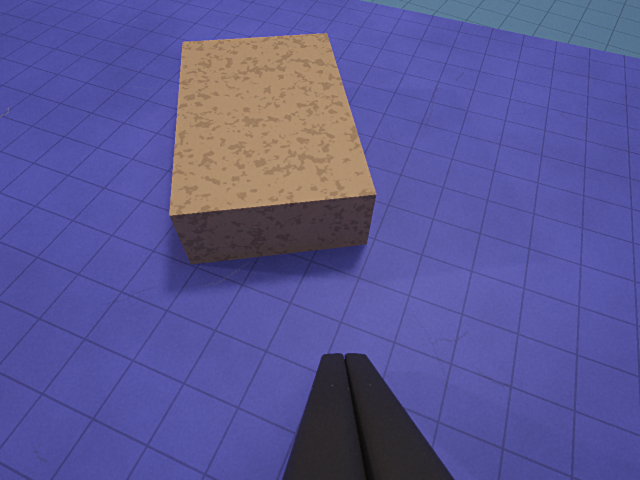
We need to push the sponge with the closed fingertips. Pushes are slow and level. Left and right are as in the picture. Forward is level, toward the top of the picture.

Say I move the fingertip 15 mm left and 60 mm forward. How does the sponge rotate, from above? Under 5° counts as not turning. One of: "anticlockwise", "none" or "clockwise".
none

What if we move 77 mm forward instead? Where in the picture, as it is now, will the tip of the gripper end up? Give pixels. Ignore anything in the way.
(337, 176)
